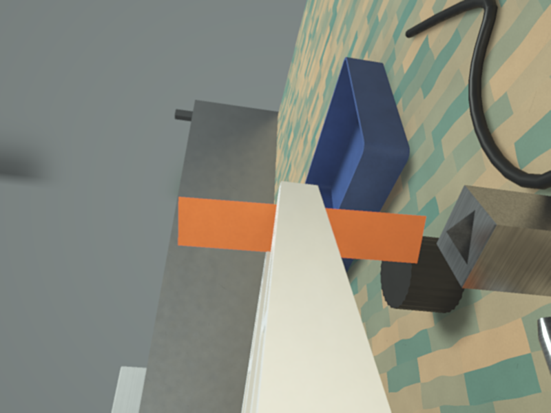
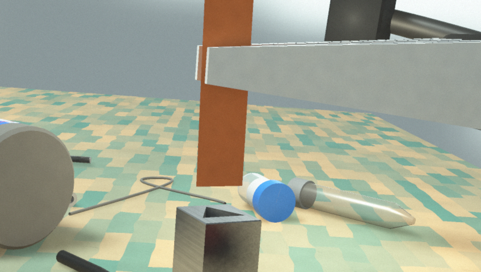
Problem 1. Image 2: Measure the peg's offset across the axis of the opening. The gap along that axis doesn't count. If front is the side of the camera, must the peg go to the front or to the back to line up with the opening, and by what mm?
To the back, 6 mm.
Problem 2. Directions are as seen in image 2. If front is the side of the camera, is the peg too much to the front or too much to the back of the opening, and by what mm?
Too much to the front, 6 mm.
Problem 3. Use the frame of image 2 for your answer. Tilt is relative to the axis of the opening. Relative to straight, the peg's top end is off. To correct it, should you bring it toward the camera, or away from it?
away
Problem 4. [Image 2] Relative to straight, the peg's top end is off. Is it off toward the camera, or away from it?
toward
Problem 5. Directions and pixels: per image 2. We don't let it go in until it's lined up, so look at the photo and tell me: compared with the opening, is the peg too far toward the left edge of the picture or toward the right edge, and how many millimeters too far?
Toward the left edge, 2 mm
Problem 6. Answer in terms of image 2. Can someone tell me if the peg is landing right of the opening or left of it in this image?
It's landing left of it.
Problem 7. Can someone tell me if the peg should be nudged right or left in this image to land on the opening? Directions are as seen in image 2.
It should be nudged right.
